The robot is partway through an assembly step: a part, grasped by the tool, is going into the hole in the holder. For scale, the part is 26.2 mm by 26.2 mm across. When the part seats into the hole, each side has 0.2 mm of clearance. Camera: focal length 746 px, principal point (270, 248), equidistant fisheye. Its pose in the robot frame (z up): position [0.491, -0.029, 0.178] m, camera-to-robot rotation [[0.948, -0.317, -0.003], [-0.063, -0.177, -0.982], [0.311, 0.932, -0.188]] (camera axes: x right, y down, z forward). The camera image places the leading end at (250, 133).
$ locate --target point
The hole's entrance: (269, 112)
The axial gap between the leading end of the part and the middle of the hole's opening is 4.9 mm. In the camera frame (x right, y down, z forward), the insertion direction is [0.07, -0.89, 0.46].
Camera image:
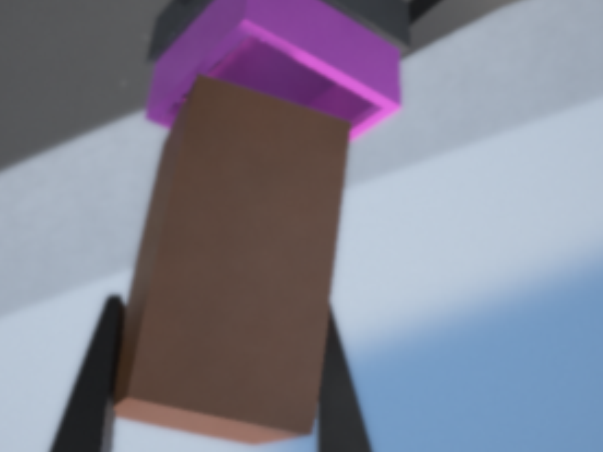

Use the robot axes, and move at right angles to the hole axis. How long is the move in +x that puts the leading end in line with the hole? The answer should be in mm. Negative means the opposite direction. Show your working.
Move right ≈ 2.8 mm, along [0.91, -0.11, 0.39]
Move away from the camera ≈ -0.1 mm, along [-0.21, -0.95, 0.24]
x: 2.8 × 0.91 + -0.1 × -0.21 = 2.6 mm
Final answer: 2.6
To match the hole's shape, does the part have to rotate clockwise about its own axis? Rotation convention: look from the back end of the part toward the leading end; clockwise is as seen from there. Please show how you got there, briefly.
Across its leading end, its midline runs from (178, 111) to (320, 154)
Matched to the hole, that would run from (185, 102) to (310, 162)
So it's rolled about 15° counterclockwise
Final answer: yes
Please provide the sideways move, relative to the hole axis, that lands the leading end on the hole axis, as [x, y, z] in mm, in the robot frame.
[2.6, -0.2, 1.1]
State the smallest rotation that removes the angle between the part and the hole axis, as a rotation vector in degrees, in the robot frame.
[-5, 4, -3]
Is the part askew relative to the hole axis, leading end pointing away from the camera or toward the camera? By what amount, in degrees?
toward, 6°
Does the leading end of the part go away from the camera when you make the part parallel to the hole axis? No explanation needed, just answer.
yes
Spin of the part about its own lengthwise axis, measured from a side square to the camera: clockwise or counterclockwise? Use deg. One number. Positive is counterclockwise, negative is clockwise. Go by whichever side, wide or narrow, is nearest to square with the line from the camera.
-13
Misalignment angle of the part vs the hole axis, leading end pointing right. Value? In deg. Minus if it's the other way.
4
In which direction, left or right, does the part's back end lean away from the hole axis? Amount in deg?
left, 4°
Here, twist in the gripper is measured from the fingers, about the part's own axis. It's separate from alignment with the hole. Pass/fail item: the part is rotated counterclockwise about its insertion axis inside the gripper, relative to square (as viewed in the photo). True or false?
False
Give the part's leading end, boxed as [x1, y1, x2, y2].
[162, 72, 352, 182]
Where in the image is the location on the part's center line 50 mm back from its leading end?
(199, 423)
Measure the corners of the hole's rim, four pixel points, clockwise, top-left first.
(167, 117), (249, 39), (376, 108), (284, 171)
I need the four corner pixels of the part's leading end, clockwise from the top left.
(197, 72), (352, 122), (293, 182), (162, 144)
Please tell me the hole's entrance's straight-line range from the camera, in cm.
13.2 cm
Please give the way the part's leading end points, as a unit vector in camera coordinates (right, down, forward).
[0.15, -0.92, 0.36]
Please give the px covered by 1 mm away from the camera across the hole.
3.5
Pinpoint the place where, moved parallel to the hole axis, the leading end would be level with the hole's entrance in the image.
(253, 111)
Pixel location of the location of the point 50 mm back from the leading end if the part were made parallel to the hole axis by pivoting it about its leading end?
(222, 419)
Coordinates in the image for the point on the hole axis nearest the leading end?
(267, 134)
